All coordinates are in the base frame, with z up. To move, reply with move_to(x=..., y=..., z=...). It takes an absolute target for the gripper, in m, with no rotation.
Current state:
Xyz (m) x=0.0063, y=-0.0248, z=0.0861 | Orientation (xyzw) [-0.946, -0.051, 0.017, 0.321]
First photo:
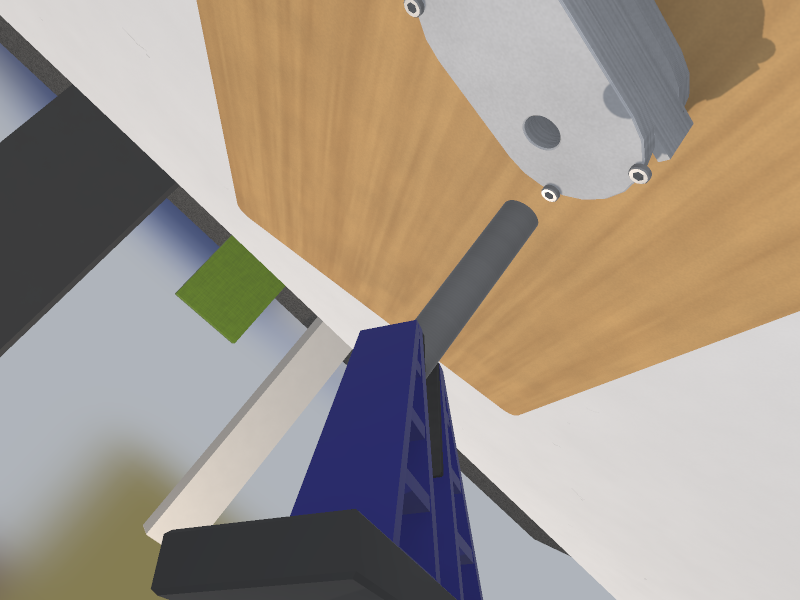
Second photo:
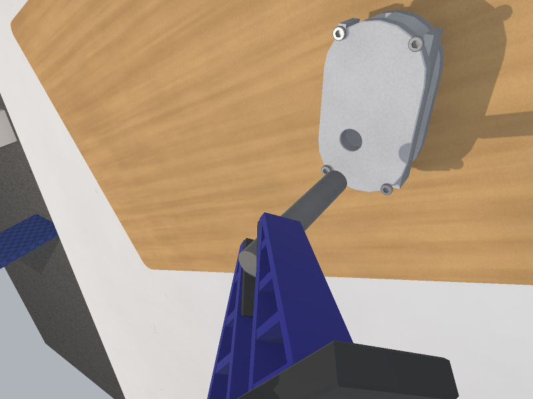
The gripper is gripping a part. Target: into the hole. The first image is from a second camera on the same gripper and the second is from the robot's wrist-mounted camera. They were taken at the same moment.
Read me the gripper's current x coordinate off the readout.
0.0063 m
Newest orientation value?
[-0.946, -0.051, 0.017, 0.321]
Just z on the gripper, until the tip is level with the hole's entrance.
move_to(x=0.0063, y=-0.0248, z=0.0634)
